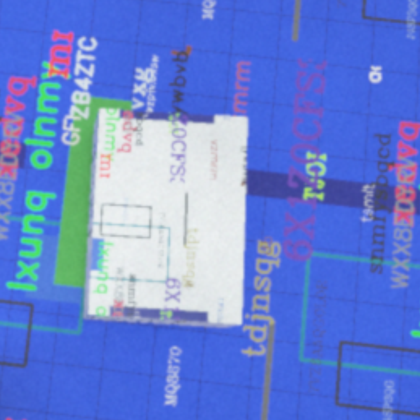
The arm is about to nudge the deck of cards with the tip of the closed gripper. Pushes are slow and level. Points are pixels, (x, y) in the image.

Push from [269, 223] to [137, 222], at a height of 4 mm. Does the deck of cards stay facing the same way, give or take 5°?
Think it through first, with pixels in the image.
In the image, it goes mostly left.
The center of mass is at [163, 220].
The push's line passes through the center of mass.
Pushing left, through the center of mass, slides it with almost no turn.
Answer: Yes
